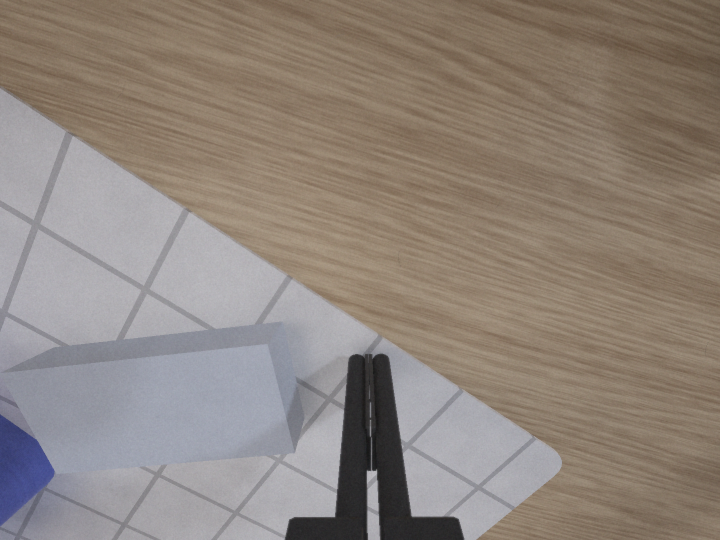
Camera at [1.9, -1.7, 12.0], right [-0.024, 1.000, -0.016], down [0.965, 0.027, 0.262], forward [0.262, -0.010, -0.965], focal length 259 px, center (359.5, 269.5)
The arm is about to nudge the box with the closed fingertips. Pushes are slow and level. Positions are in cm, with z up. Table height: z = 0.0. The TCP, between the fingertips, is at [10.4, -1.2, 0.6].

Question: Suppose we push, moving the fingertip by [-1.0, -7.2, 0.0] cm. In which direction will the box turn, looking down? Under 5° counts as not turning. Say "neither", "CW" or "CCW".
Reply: CCW

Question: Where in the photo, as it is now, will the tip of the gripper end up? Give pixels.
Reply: [226, 350]

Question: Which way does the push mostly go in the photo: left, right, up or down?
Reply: left

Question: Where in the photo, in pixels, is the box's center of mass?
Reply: [169, 398]
